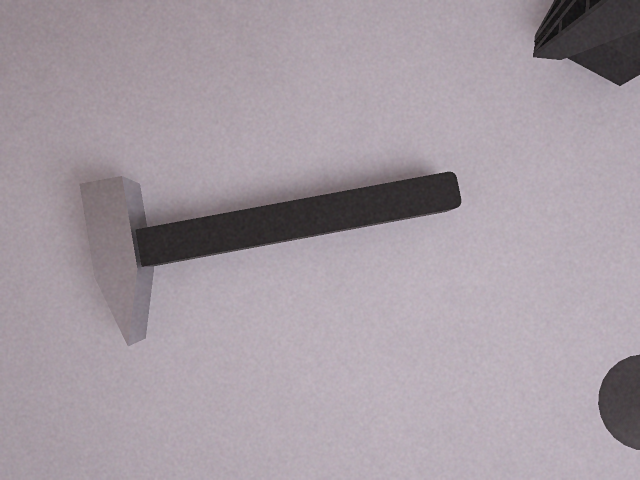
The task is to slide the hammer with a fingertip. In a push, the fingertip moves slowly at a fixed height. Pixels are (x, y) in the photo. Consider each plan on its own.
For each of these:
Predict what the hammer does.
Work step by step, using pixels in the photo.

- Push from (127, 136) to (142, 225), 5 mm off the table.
Center of mass: (142, 243)
Looking along the push, its line passes 1 mm right of the center of mass.
That leaves almost no lever to turn it.
Answer: It slides along with almost no turn.

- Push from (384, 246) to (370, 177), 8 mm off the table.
Center of mass: (142, 243)
Looking along the push, its line passes 163 mm right of the center of mass.
Pushing on the right turns it counterclockwise.
Answer: It slides, and turns counterclockwise by about 15° (seen from above).
